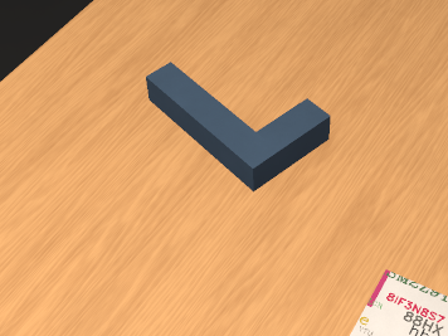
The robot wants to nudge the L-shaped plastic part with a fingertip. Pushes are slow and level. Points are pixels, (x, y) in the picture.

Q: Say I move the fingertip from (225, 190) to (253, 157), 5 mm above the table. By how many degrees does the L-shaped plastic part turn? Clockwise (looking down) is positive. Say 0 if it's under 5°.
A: -19
